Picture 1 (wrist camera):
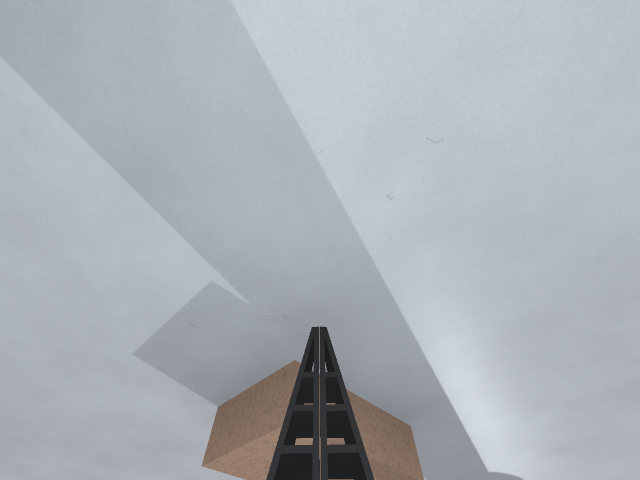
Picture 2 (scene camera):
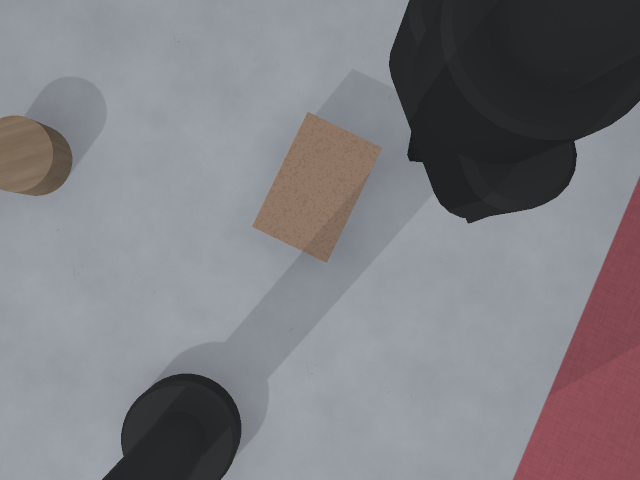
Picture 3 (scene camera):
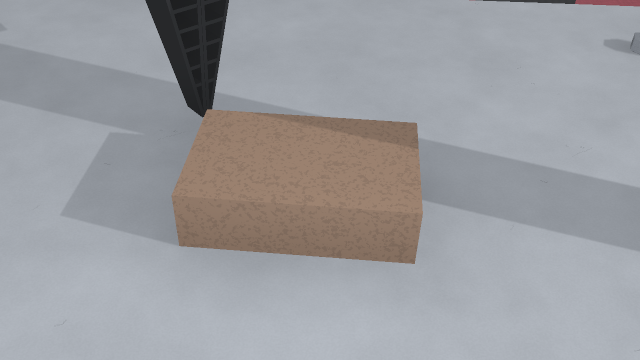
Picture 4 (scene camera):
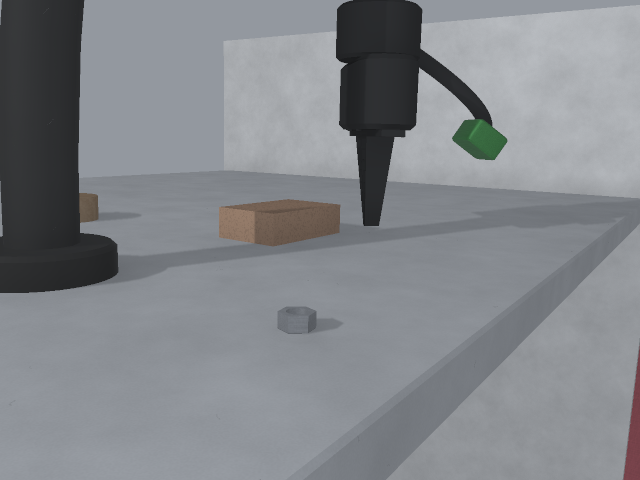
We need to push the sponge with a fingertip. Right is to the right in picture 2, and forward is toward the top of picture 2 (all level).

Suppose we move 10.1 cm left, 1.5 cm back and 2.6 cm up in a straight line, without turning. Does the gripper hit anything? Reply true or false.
true
